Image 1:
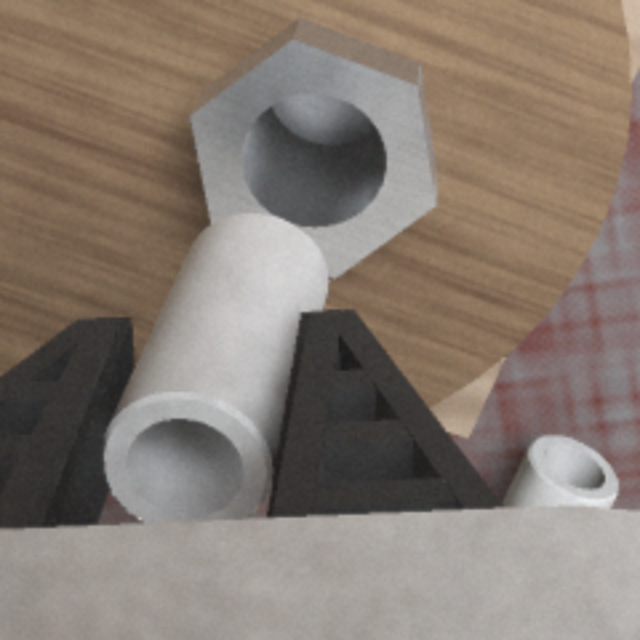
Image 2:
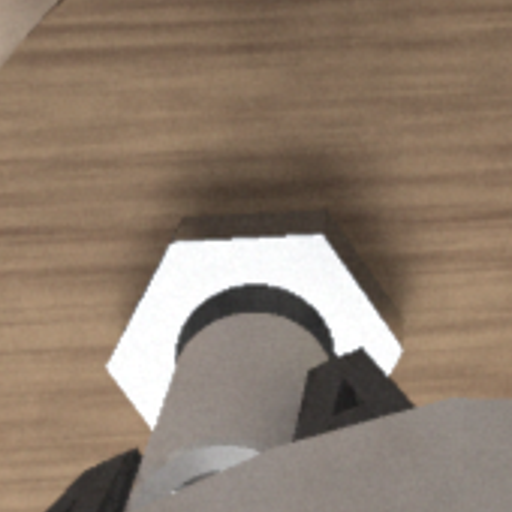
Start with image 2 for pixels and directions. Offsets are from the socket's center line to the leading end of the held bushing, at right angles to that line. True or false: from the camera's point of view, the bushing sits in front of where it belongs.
True
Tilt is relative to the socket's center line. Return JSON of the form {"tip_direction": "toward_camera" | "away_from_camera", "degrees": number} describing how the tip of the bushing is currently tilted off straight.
{"tip_direction": "away_from_camera", "degrees": 6}
